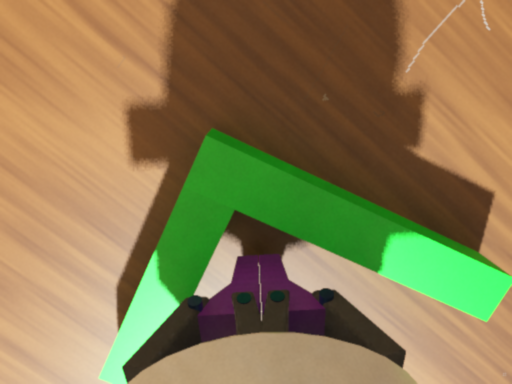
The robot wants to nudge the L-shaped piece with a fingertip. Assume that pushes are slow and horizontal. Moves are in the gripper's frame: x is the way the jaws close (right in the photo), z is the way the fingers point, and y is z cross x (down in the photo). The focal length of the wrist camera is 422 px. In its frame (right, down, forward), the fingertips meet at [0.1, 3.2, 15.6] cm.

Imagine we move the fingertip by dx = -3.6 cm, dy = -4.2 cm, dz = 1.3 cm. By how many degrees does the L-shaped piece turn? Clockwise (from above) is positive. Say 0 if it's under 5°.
18
